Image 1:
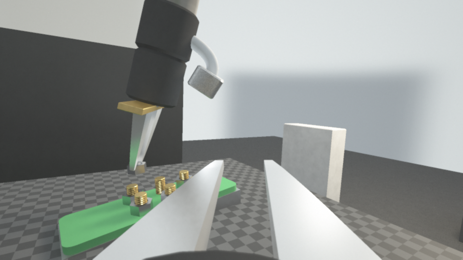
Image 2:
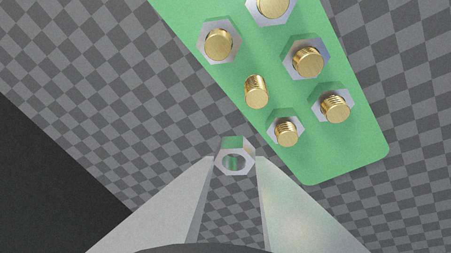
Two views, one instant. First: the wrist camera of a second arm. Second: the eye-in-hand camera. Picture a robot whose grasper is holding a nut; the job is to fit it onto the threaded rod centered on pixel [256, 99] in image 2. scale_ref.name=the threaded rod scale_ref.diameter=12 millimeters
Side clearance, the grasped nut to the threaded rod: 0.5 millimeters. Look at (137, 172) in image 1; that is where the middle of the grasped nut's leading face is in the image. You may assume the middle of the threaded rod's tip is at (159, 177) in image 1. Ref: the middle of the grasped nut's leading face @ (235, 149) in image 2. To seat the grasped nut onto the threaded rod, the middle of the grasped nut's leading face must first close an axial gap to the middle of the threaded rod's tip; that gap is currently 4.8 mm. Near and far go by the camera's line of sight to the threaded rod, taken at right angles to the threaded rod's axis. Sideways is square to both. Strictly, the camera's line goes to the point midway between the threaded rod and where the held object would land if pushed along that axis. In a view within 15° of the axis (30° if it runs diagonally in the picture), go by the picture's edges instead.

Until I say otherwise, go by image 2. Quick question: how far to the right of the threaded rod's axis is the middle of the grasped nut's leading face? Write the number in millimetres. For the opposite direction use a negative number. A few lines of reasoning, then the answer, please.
Leading end at (235, 149), threaded rod at (256, 99)
Gap along the axis ≈ 4.8 mm
Pushed straight on, it lands at (235, 143)
Its miss has a component of 23.1 px to the left
Scale that way ≈ 1.89 px/mm
Offset = 23.1 / 1.89 = 12.2 mm
=> -12.2
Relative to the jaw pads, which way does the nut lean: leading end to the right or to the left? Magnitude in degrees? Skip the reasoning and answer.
right, 2 degrees
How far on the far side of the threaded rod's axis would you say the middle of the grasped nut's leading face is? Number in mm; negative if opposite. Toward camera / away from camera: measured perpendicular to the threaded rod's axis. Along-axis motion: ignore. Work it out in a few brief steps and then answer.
Image 2: leading end at (235, 149), threaded rod at (256, 99)
Image 1: leading end at (137, 172), threaded rod at (159, 177)
Let g be the gap along the axis, d the offset away from image 2's camera, and s the offset to the right in image 2
s ≈ -12.3 mm
In image 2 it looks 25.6 mm out along the axis: 0.48 g + 0.87 d + 0.1 s = 25.6
In image 1 it looks 10.8 mm out along the axis: 0.94 g + 0.08 d - 0.34 s = 10.8
Solving: g = 4.6 mm, d = 28.3 mm
=> 28.3
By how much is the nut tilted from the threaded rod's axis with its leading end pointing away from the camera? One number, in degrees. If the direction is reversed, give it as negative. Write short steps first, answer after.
If it were straight, the nut would be seen about 41° from end-on
It's seen about 42° from end-on
Its tail end leans 42 - 41 = 1° further from the camera, so its leading end points nearer to the camera
=> -1
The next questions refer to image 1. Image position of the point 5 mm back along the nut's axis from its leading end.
(137, 168)
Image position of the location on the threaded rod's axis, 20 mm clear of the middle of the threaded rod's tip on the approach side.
(158, 161)
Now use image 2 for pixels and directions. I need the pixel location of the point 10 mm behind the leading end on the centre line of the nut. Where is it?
(233, 162)
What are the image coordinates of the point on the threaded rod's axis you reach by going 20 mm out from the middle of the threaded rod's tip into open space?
(259, 122)
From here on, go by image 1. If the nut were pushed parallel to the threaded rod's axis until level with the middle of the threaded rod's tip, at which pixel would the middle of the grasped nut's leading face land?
(137, 175)
